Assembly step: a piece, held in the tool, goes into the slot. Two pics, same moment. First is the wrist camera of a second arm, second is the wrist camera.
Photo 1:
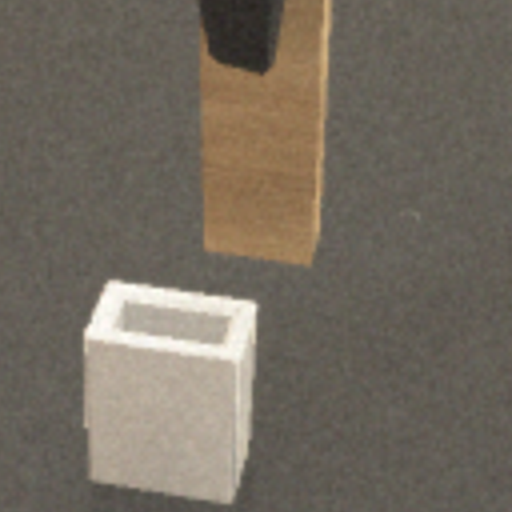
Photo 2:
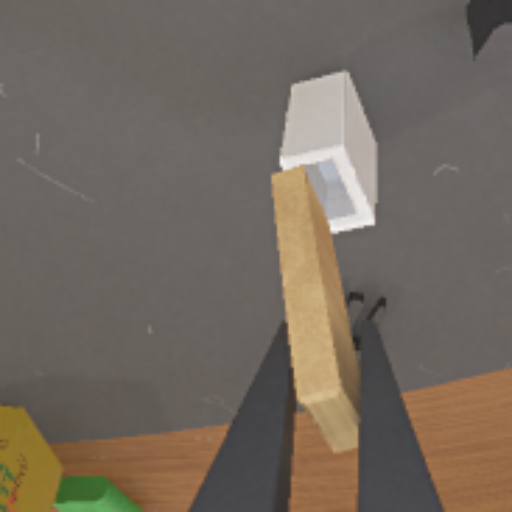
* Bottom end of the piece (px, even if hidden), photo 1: (261, 246)
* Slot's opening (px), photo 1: (172, 318)
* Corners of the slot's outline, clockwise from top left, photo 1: (123, 295), (232, 311), (222, 342), (110, 325)
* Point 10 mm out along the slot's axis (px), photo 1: (172, 265)
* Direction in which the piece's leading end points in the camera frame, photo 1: [0.05, 0.72, 0.69]
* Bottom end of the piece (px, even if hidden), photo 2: (300, 196)
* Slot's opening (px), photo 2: (328, 193)
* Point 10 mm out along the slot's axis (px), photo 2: (326, 224)
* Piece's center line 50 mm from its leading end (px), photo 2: (332, 394)
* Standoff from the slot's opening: 15 mm
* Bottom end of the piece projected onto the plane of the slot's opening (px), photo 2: (306, 150)
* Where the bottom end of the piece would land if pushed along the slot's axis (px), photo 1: (256, 328)
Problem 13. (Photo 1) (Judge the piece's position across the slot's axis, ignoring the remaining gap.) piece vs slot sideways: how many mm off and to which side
13 mm, right
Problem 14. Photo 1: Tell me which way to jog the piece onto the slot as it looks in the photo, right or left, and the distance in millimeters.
Left, 13 millimeters
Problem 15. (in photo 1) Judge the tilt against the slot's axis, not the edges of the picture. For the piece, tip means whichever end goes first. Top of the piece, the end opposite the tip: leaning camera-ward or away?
Camera-ward
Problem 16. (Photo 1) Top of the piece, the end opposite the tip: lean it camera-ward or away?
Away
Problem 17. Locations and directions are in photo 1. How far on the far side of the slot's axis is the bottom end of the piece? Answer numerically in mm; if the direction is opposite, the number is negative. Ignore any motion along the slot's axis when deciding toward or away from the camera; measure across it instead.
-2
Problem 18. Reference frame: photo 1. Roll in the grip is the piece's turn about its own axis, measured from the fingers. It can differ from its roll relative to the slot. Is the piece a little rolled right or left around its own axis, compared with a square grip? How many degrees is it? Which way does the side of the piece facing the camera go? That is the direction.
Right, 16.2°
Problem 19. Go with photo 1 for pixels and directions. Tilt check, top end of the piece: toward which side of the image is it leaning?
Left
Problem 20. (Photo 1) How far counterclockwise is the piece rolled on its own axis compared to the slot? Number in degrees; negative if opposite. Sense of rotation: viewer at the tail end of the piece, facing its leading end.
-0.4
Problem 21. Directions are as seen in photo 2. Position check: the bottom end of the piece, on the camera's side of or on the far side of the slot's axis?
Camera's side
